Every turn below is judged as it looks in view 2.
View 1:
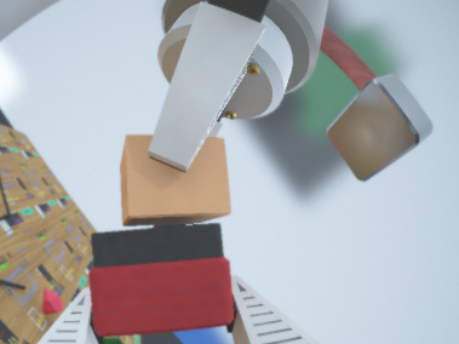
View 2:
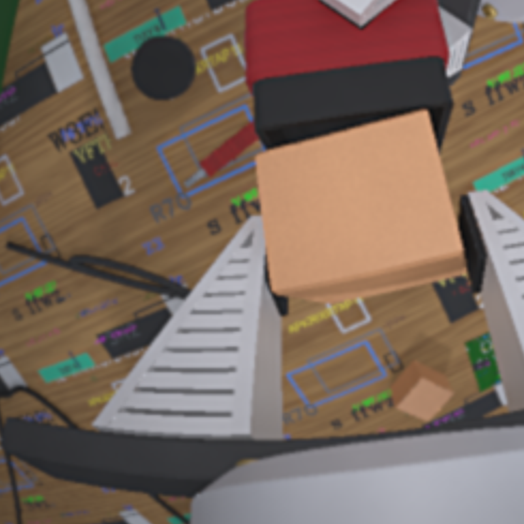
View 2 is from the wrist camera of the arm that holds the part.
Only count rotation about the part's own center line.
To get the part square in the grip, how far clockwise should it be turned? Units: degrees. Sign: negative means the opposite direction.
11
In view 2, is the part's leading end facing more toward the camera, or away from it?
Away
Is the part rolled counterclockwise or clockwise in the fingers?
Counterclockwise
